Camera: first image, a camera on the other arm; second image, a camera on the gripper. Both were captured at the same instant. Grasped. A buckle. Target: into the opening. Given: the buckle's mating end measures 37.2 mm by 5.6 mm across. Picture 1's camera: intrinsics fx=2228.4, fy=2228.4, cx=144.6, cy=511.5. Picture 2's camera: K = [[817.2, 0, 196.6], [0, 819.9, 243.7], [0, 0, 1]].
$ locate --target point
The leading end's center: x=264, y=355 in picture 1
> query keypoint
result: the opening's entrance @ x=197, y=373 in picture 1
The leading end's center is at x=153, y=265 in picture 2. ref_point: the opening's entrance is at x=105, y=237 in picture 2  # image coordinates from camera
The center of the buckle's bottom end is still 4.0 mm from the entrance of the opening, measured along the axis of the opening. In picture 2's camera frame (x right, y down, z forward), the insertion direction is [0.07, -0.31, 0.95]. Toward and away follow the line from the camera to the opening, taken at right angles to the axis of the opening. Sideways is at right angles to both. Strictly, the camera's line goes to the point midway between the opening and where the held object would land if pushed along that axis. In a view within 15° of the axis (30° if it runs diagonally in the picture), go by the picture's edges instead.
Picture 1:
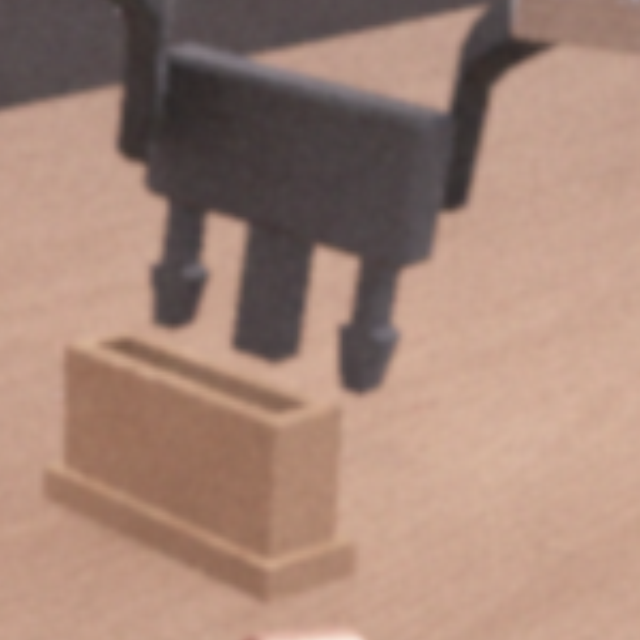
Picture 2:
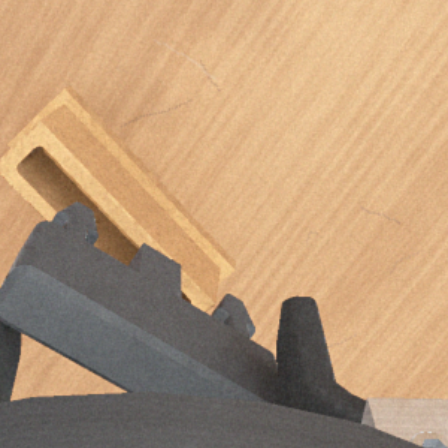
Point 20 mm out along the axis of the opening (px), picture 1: x=202, y=226
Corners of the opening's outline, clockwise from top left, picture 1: x=91, y=343, x=127, y=335, x=313, y=405, x=276, y=415
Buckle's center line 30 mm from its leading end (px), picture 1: x=296, y=130
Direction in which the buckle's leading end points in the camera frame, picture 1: [-0.11, 0.91, 0.39]
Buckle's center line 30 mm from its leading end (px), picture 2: x=147, y=347
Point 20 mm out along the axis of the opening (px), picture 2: x=81, y=278
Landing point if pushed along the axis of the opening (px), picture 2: x=156, y=258
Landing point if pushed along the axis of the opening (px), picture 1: x=263, y=383
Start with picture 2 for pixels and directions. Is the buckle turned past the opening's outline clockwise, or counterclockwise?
counterclockwise
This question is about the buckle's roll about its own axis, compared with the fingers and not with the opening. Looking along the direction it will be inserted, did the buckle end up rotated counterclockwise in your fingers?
No
